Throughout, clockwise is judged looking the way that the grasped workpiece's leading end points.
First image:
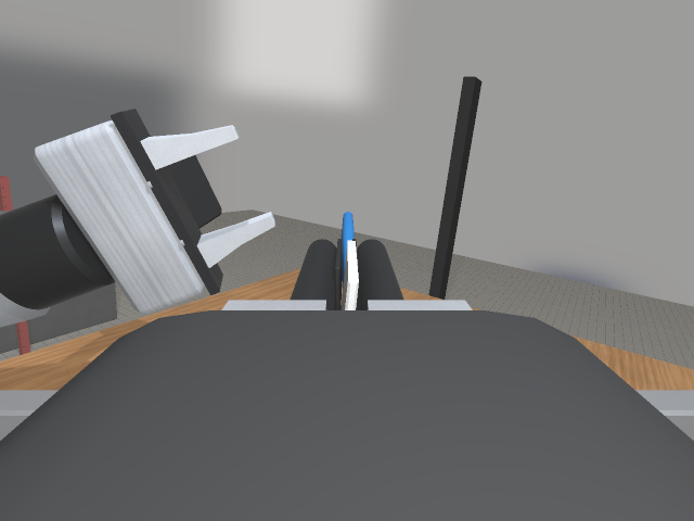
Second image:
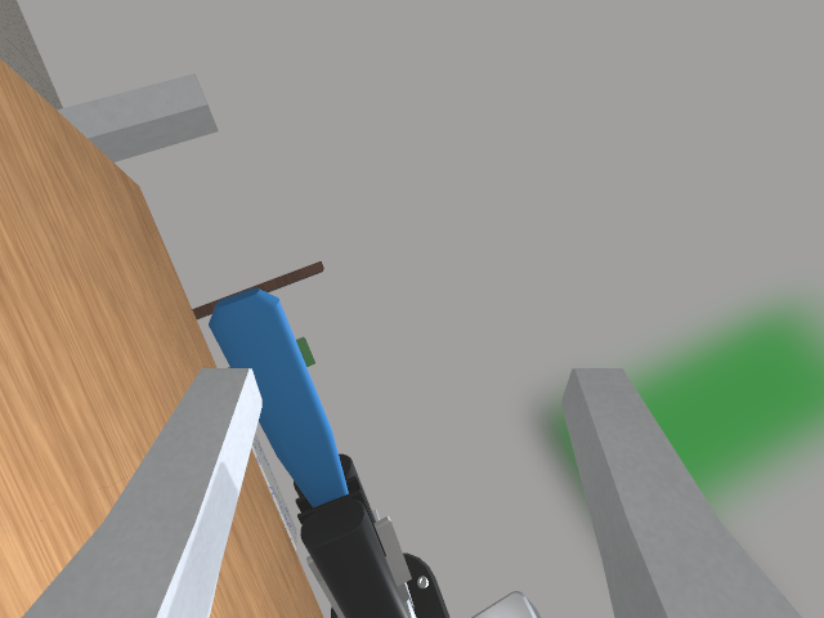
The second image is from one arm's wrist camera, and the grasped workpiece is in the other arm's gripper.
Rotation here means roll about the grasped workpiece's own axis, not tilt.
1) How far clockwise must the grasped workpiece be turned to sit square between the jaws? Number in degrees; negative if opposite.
-5
